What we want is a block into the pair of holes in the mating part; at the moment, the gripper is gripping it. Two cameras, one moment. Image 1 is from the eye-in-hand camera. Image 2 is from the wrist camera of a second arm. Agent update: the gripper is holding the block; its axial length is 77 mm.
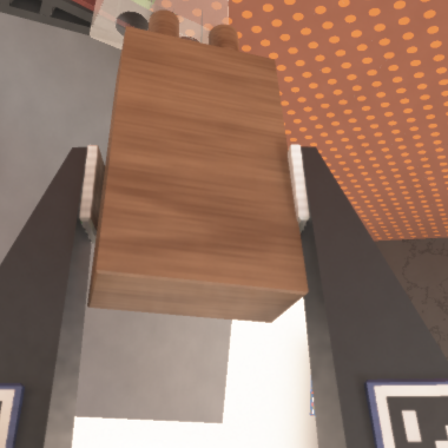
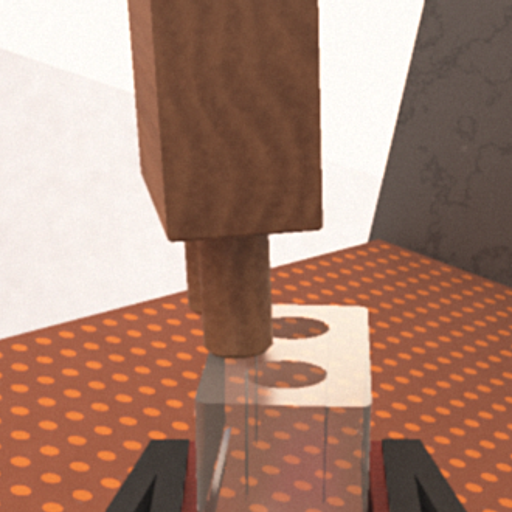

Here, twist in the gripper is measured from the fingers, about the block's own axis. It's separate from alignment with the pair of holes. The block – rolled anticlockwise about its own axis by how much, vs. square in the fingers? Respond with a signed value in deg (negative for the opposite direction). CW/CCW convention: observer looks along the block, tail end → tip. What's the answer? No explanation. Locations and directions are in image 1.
-15

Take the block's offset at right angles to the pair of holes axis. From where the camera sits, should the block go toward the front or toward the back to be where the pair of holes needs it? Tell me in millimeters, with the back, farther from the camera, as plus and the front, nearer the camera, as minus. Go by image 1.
+4 mm

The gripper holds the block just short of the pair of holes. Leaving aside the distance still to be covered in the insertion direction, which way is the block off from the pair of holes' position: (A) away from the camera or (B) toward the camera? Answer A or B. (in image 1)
B

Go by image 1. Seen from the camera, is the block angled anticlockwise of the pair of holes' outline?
Yes

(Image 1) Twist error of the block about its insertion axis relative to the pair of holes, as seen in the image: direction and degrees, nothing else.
counterclockwise 13°

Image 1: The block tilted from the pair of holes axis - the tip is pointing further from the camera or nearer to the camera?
further

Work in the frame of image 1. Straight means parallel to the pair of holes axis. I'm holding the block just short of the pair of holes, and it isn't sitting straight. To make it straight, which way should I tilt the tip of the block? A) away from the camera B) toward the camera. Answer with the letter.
B

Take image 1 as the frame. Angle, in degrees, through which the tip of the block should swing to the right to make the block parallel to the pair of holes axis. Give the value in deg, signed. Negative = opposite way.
1

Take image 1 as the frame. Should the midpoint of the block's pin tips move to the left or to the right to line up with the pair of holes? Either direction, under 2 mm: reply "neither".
left

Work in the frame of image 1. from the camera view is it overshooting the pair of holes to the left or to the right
to the right

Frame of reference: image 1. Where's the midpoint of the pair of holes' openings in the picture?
x=159, y=37

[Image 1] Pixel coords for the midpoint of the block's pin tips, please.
x=194, y=28

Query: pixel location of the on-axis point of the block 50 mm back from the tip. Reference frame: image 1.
x=194, y=178

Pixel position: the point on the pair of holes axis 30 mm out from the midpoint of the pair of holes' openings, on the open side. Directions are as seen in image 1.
x=153, y=120

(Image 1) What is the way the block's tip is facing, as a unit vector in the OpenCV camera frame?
[-0.01, -0.82, 0.57]

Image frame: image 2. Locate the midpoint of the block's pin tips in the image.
x=229, y=327

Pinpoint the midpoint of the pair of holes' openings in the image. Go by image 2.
x=289, y=349

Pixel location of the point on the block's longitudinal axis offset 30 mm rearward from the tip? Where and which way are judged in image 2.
x=215, y=72

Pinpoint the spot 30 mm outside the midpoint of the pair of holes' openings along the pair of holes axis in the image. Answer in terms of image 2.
x=292, y=83

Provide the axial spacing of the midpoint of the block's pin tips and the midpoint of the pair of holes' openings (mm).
0 mm

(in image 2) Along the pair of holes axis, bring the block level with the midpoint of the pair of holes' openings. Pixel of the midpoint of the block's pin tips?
x=229, y=330

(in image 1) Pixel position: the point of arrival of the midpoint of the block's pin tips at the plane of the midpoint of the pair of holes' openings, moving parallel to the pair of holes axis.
x=194, y=27

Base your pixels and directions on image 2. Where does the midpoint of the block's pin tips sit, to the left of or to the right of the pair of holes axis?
left

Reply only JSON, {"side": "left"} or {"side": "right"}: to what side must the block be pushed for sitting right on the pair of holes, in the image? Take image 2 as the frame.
{"side": "right"}
